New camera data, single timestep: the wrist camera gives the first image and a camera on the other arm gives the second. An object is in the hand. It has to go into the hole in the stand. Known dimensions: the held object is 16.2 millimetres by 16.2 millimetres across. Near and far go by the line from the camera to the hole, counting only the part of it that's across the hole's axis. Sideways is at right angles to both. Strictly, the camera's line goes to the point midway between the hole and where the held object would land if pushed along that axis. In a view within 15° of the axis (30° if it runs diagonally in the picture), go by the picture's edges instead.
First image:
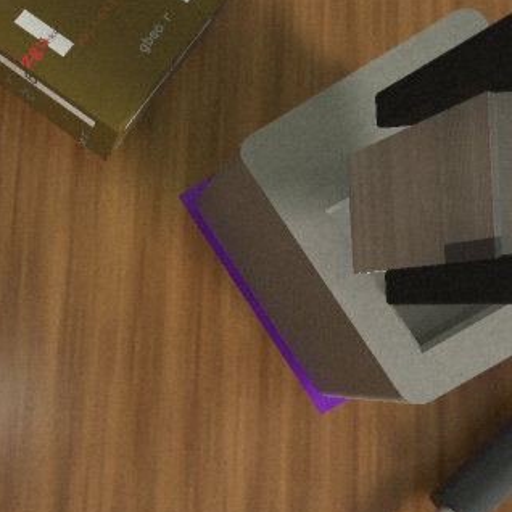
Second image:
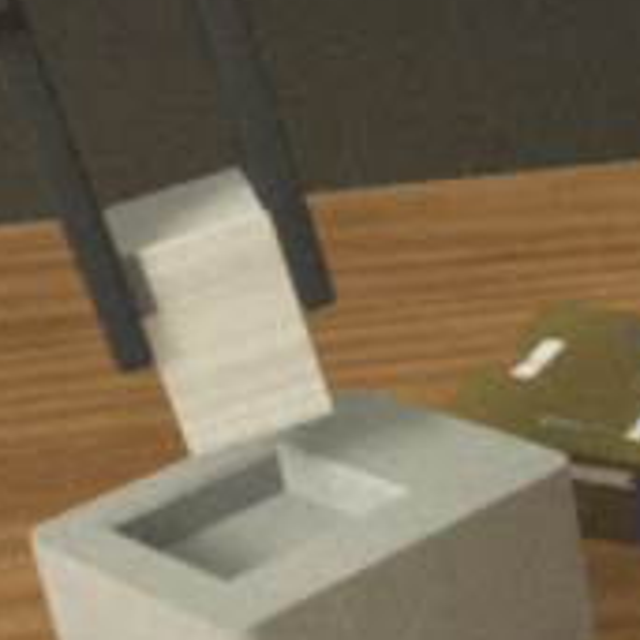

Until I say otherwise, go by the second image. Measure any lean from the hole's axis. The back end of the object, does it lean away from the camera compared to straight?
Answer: No

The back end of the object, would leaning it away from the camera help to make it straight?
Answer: Yes

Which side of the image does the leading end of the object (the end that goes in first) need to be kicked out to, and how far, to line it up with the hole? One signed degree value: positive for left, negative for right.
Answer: 6°

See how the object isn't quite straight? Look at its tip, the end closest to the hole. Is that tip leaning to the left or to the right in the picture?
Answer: Right

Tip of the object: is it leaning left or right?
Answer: Right.

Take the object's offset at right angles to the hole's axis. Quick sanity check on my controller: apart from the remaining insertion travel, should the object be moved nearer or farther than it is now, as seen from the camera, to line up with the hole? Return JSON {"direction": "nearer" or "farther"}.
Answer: {"direction": "nearer"}

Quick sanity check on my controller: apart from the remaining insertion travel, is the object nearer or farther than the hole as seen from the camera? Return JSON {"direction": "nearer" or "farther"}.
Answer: {"direction": "farther"}

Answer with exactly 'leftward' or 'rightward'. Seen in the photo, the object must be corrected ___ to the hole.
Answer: leftward

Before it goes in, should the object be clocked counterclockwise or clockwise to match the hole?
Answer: counterclockwise

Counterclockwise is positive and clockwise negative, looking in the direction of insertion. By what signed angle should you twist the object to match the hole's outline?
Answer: +26°

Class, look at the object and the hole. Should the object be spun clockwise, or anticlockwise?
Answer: anticlockwise
